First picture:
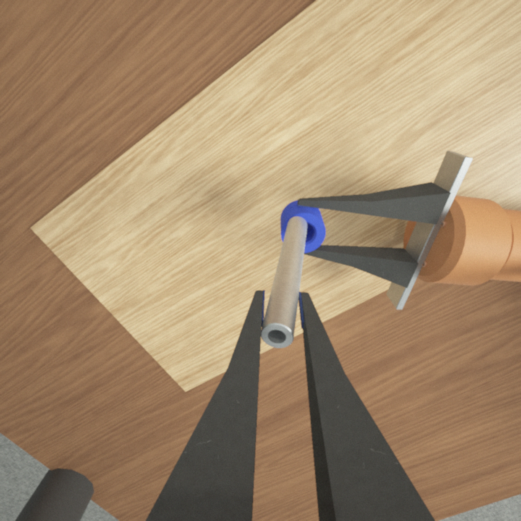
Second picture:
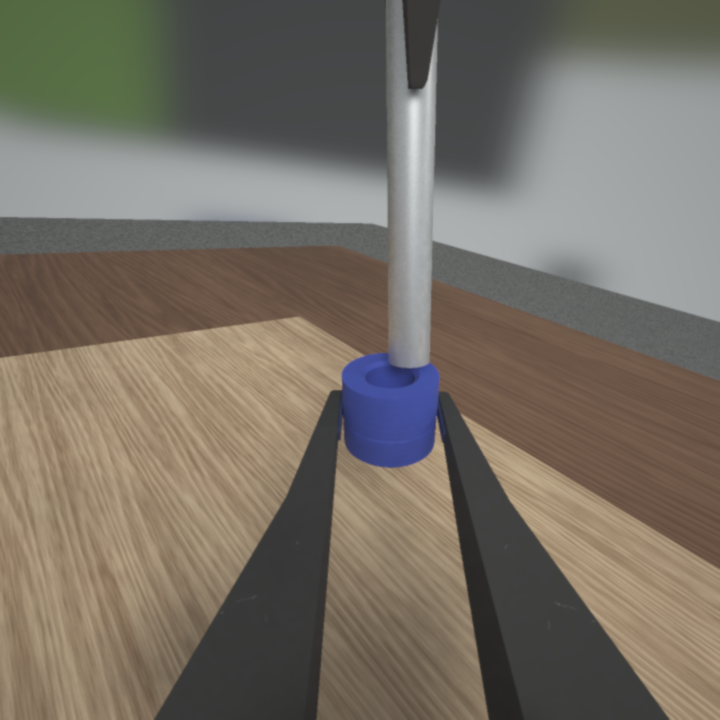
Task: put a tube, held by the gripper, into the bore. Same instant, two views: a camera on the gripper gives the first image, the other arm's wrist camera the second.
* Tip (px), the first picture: [297, 225]
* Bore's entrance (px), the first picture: [303, 233]
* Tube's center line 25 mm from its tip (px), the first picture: [294, 242]
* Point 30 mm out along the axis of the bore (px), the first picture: [306, 255]
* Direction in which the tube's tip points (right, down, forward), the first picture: [0.18, -0.51, 0.84]
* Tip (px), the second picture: [408, 361]
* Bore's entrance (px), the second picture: [390, 373]
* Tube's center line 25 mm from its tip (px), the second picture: [409, 285]
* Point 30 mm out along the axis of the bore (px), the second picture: [391, 283]
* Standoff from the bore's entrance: 1.7 mm
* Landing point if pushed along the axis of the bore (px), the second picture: [408, 365]
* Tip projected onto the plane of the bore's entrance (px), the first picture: [297, 224]

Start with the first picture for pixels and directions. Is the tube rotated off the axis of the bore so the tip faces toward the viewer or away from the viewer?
Away

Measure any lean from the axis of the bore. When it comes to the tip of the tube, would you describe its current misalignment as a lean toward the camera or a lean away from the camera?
Away

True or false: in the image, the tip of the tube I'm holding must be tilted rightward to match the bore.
False

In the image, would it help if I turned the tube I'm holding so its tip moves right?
No

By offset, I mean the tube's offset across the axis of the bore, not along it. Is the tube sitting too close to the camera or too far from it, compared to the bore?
Too close

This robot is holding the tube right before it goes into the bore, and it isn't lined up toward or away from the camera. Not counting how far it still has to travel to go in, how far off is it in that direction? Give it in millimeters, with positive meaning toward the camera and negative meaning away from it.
+8.0 mm

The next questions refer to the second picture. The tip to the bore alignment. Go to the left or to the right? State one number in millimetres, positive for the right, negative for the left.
-6.0

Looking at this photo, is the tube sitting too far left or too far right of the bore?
It's sitting too far right.
